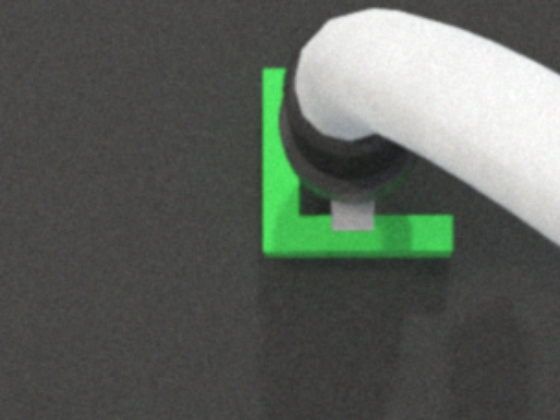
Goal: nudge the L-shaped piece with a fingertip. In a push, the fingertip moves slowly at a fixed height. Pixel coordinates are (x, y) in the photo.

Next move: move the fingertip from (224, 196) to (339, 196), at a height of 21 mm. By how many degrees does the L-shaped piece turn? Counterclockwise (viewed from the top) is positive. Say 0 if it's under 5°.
0

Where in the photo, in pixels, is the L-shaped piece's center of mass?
(324, 197)

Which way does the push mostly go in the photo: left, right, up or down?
right
